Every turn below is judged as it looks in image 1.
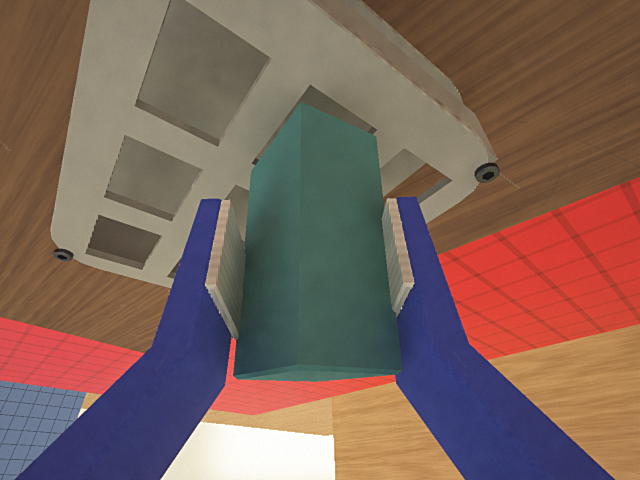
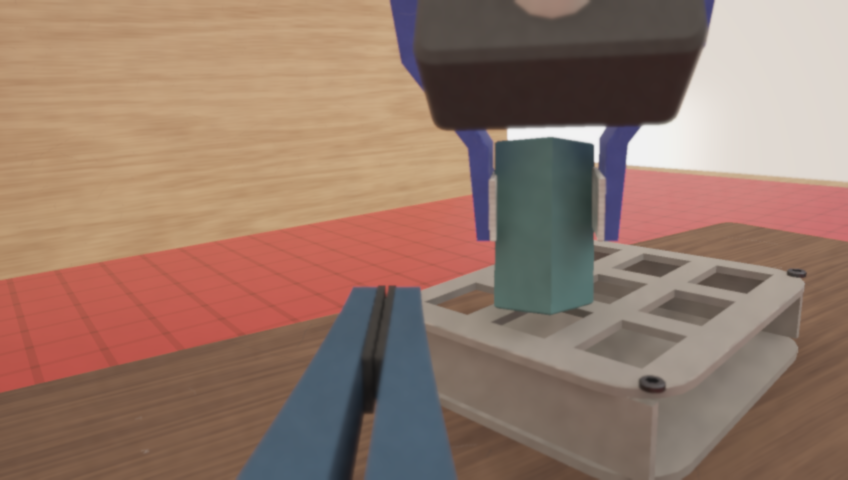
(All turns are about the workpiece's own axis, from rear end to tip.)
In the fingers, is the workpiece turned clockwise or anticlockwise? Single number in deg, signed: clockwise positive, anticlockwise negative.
31

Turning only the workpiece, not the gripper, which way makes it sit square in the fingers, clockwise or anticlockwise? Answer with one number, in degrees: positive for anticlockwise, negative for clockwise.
31
